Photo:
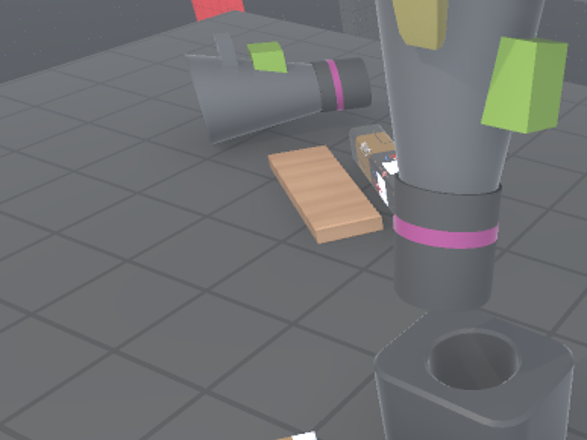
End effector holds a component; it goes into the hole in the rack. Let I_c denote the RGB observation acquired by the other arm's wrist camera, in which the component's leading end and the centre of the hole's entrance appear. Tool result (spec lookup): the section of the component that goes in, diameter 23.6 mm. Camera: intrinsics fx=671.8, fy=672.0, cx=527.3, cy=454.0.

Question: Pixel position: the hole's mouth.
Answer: (473, 357)
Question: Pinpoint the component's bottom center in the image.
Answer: (442, 293)
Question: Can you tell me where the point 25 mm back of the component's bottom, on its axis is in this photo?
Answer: (448, 186)
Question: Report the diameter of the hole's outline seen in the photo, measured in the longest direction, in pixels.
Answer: 90
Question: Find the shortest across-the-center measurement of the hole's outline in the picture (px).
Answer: 57
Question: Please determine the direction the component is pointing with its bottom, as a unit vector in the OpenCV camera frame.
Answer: [-0.12, 0.82, 0.56]
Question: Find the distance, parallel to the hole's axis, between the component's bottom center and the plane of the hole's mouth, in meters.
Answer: 0.024 m
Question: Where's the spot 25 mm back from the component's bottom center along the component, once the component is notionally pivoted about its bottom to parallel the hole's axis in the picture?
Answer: (436, 194)
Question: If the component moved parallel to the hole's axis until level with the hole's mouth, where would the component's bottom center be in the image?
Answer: (447, 369)
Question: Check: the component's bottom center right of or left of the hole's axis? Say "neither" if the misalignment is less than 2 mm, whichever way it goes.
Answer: Left
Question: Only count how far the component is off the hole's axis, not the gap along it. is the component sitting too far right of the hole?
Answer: no
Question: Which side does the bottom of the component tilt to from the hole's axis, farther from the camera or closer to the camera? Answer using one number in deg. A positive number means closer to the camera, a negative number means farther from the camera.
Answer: 12
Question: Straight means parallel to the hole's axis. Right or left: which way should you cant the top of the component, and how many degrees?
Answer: Left, 6 degrees
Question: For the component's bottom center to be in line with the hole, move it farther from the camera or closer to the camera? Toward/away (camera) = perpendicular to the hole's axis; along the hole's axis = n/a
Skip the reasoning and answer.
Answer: Farther
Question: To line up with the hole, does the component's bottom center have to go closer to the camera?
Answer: No
